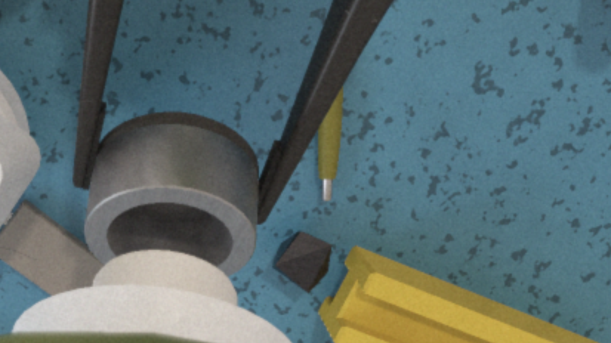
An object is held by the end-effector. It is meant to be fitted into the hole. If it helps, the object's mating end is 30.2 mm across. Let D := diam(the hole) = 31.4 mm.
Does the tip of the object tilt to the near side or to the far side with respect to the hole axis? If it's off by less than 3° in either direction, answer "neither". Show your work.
Tip at (165, 290)
10 mm back along its center line: (159, 331)
If it were straight, that would be at (161, 331)
The difference has a component of 0.0 px to the near side
At about 2.4 px/mm, that's 0.0 / 2.4 = 0.0 mm
Its back end leans asin(0.0 / 10) = 0° that way
Answer: neither
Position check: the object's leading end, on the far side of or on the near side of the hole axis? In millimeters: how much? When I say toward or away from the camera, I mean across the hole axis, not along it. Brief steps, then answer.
Tip at (165, 290), hole at (169, 241)
Gap along the axis ≈ 29.5 mm
Pushed straight in, it lands at (175, 177)
Its miss has a component of 64.5 px to the near side
Scale that way ≈ 2.6 px/mm
Offset = 64.5 / 2.6 = 24.8 mm
Answer: near side, 24.8 mm
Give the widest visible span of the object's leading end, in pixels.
138 px
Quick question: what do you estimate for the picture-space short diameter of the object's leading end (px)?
73 px
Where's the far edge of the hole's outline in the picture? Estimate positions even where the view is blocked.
(166, 276)
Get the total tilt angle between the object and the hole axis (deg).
2°
